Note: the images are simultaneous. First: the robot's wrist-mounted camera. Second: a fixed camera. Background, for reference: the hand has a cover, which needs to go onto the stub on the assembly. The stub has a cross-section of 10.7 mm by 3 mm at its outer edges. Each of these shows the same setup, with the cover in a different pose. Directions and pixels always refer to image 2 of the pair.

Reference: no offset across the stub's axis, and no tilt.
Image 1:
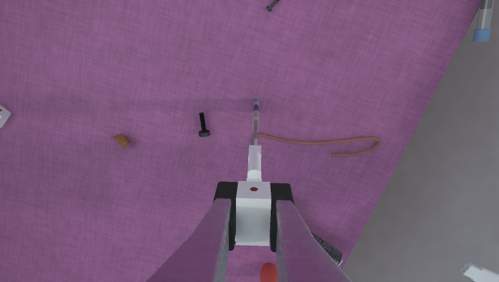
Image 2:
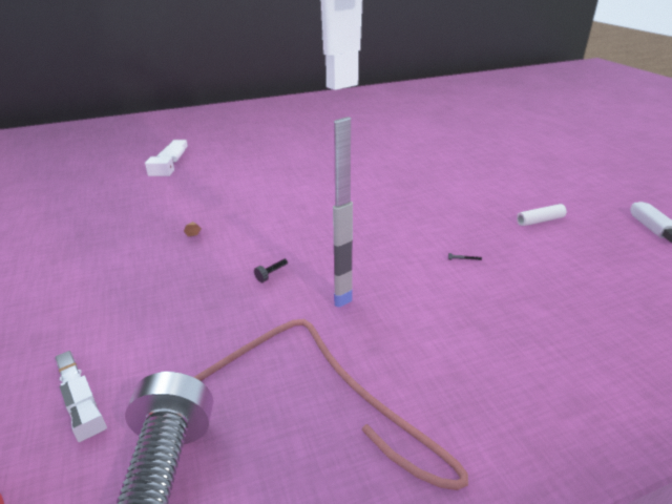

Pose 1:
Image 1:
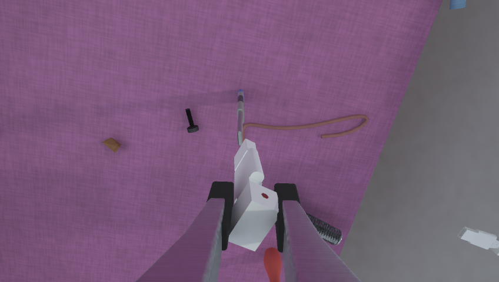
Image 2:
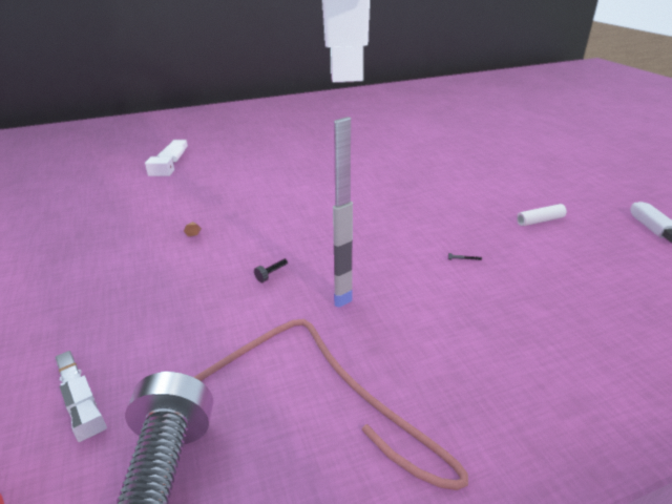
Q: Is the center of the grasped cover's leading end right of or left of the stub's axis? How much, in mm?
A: right, 2.3 mm
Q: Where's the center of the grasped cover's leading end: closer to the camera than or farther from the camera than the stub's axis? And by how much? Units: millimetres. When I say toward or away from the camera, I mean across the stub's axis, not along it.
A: closer, 2.2 mm
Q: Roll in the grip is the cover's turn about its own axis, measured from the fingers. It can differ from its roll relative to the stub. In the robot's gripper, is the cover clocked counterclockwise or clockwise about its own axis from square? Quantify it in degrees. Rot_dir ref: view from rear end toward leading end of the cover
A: clockwise, 28.0°
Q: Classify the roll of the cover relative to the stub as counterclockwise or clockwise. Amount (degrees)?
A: clockwise, 33.3°
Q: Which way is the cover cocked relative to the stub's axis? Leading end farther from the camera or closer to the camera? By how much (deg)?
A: farther, 3.8°
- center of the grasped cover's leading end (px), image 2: (346, 79)

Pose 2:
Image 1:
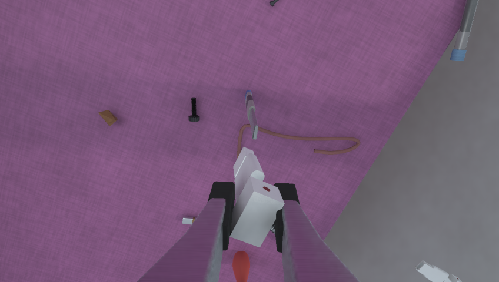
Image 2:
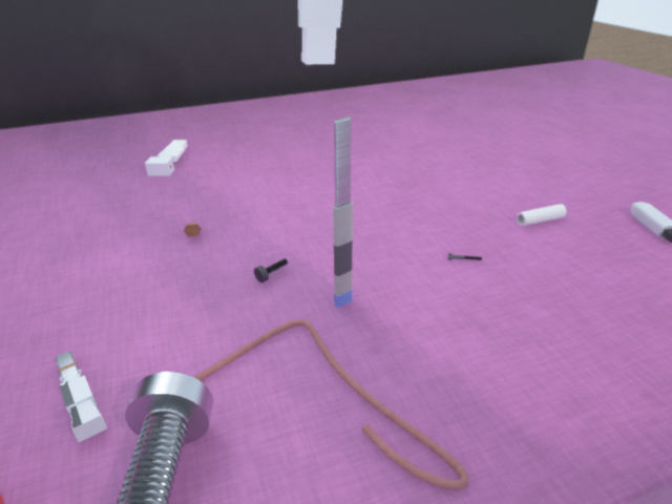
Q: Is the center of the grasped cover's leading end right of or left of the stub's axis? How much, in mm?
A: left, 11.8 mm
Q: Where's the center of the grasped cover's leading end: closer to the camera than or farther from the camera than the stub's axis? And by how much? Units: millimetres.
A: farther, 1.3 mm
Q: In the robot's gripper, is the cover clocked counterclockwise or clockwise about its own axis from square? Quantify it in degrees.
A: clockwise, 25.1°
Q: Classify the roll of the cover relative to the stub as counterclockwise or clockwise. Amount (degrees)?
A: clockwise, 18.1°
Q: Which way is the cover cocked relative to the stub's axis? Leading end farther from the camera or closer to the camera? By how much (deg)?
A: farther, 0.1°
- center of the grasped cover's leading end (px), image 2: (318, 62)

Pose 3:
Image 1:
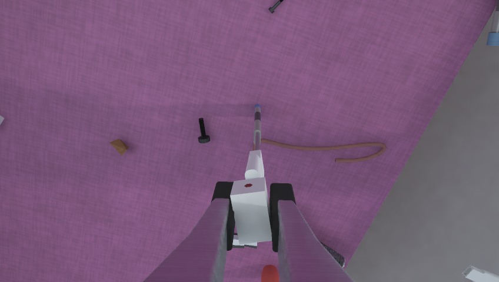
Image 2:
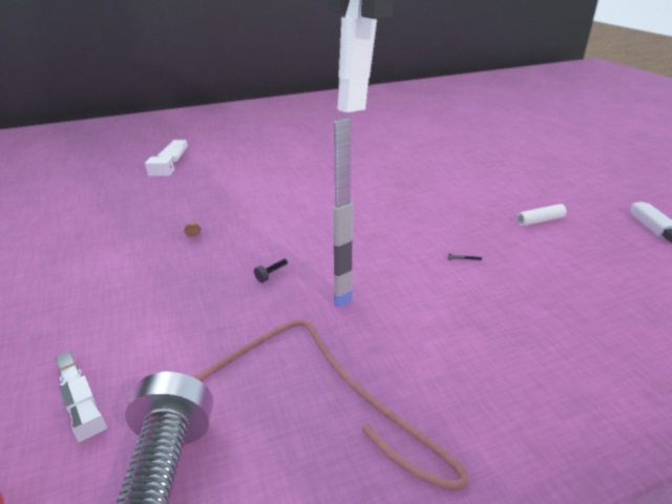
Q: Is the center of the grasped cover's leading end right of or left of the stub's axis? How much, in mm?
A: right, 4.7 mm
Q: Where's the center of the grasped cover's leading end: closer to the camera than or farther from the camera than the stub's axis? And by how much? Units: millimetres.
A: farther, 3.9 mm
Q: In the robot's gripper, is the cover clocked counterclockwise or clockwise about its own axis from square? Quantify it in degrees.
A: counterclockwise, 10.4°
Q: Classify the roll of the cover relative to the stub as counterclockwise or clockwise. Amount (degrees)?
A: counterclockwise, 10.5°
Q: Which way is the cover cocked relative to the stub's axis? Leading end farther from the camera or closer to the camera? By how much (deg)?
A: closer, 6.1°
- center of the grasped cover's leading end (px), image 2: (351, 109)

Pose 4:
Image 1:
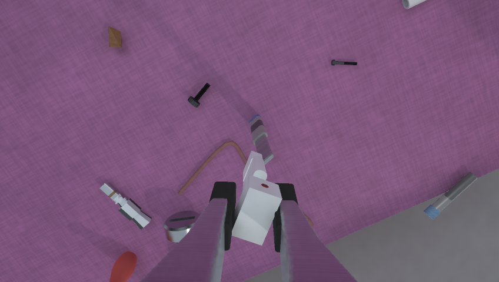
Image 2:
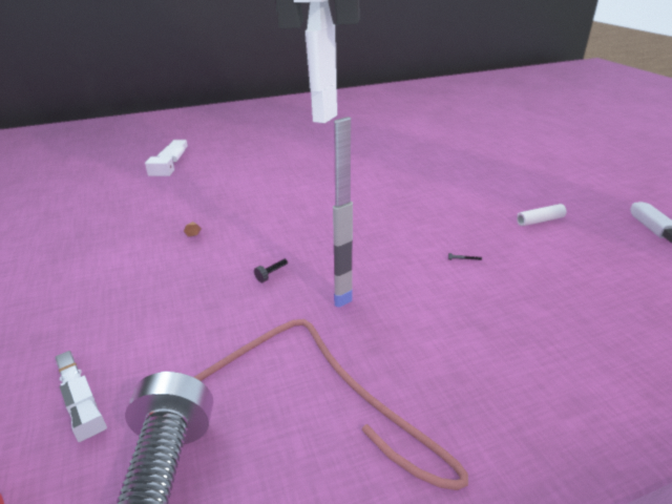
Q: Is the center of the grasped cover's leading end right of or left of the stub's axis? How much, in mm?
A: left, 8.9 mm
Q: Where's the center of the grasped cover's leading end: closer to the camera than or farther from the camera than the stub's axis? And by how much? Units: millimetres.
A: closer, 0.4 mm
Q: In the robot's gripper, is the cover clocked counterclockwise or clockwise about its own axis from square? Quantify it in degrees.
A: clockwise, 19.5°
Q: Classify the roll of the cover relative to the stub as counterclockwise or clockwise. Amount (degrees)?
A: counterclockwise, 26.7°
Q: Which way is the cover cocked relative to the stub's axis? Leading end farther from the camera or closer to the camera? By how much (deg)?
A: closer, 2.2°
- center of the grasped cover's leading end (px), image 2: (325, 118)
